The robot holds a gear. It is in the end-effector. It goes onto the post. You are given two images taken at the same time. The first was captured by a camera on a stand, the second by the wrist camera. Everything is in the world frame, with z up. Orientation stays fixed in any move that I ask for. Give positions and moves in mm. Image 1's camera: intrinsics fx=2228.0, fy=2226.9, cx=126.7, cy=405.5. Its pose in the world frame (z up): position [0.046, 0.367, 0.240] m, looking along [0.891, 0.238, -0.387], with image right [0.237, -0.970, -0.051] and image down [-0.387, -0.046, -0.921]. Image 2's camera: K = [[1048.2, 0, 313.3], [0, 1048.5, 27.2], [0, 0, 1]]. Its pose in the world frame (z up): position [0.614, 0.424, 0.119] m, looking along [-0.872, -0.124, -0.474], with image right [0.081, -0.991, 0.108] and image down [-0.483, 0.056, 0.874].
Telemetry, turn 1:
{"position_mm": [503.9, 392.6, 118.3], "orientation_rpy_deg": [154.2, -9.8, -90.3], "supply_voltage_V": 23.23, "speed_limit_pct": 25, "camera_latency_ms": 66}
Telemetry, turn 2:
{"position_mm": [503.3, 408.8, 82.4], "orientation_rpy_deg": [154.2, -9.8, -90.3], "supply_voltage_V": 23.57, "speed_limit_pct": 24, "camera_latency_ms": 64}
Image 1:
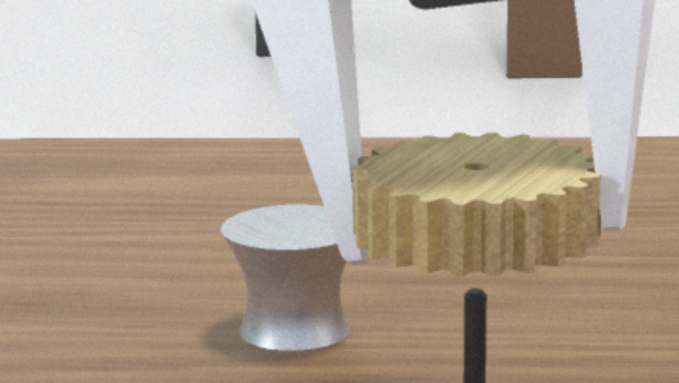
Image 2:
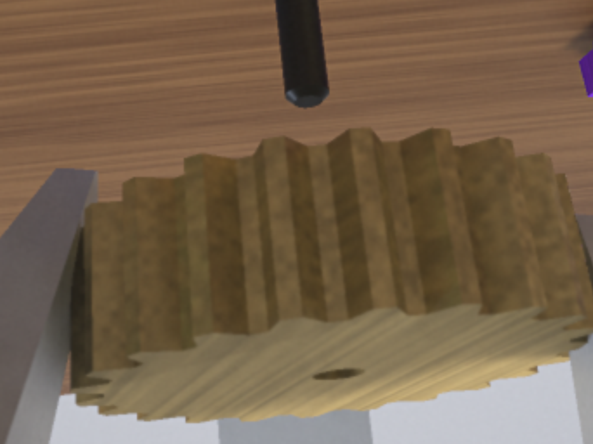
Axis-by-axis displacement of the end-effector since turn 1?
[-0.6, 16.2, -35.9]
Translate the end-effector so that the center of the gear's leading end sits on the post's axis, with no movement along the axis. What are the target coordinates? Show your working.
Now at [503.3, 408.8, 82.4]
Move by [2.6, 0.2, 0.0]
x: 503.3 + 2.6 = 505.9
y: 408.8 + 0.2 = 409.0
z: 82.4 + 0.0 = 82.4
=> [505.9, 409.0, 82.4]
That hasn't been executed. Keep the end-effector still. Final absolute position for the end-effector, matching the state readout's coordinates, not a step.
[503.3, 408.8, 82.4]
